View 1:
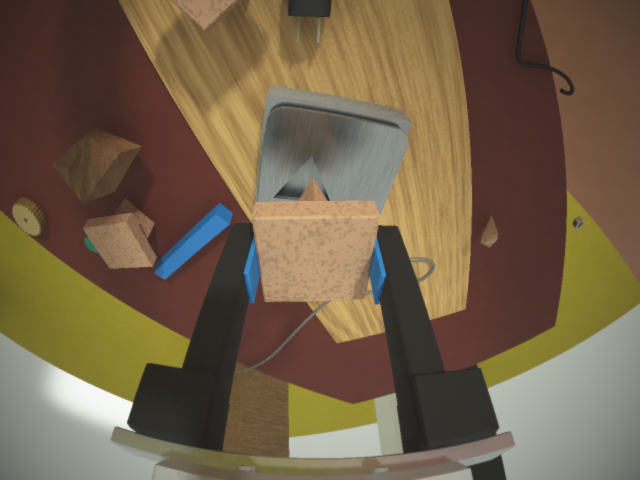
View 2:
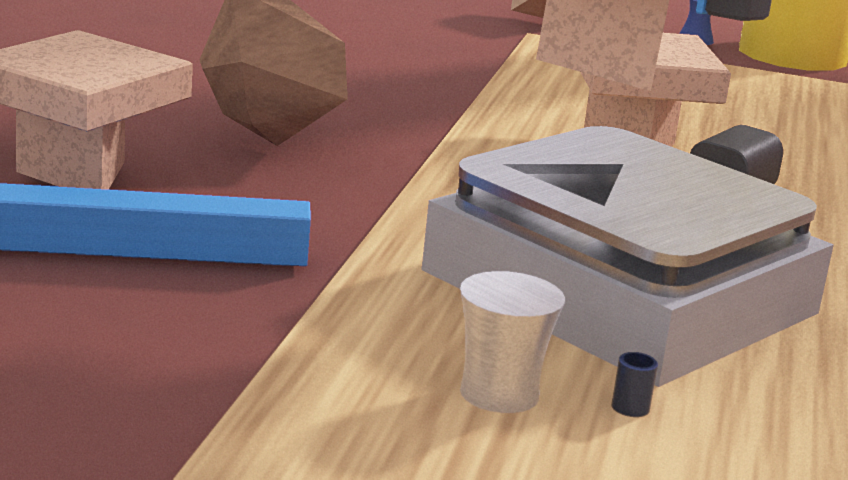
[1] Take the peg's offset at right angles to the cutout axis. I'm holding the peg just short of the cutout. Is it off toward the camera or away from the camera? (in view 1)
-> It's off toward the camera.

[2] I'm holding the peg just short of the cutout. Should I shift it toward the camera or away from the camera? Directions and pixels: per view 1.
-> I should shift it away from the camera.

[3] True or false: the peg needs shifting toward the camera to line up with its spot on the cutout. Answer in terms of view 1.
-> False

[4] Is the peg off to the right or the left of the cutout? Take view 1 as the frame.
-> It's off to the right.

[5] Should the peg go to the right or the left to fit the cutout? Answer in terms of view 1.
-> It should go to the left.

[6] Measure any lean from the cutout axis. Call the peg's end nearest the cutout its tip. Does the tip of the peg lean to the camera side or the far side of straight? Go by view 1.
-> It leans to the far side, by 6°.

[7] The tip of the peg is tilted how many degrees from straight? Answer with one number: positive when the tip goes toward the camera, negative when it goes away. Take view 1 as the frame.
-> -6°

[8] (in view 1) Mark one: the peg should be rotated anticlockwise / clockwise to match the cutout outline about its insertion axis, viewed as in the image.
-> clockwise

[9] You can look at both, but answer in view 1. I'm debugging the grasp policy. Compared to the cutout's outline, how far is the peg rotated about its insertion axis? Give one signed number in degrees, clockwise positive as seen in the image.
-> -10°
